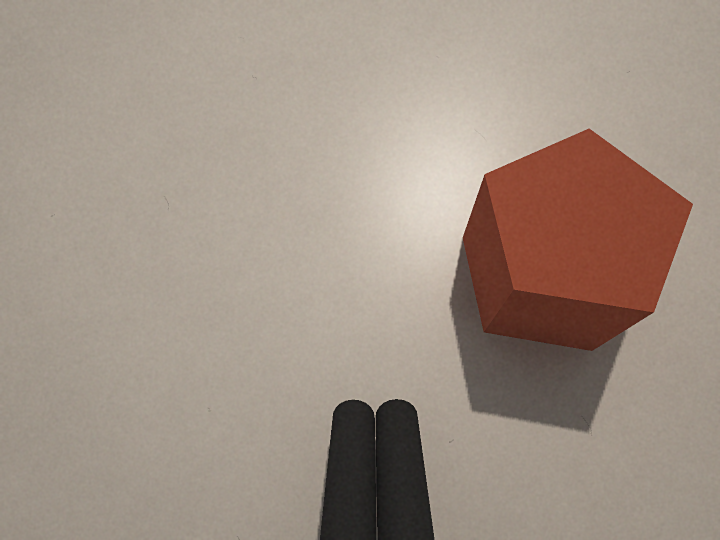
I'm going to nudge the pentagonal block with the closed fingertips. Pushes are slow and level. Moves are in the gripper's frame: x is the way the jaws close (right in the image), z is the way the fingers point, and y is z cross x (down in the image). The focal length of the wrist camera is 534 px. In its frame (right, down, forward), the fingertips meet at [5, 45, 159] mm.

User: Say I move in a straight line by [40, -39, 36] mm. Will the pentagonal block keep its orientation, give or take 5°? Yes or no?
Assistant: No
